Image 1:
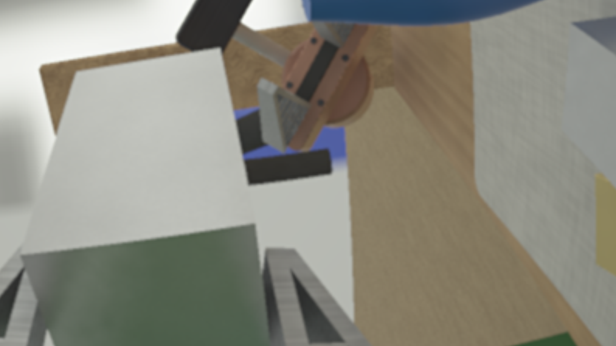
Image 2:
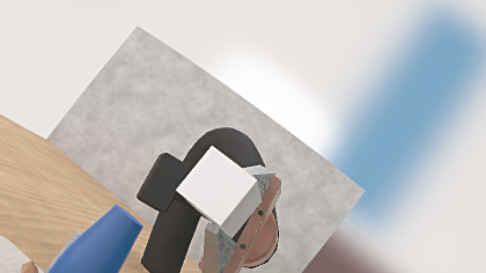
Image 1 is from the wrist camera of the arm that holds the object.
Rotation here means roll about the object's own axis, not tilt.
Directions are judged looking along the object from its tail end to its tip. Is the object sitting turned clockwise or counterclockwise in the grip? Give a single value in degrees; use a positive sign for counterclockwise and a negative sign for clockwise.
11

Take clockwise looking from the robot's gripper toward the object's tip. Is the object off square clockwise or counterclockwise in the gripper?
counterclockwise
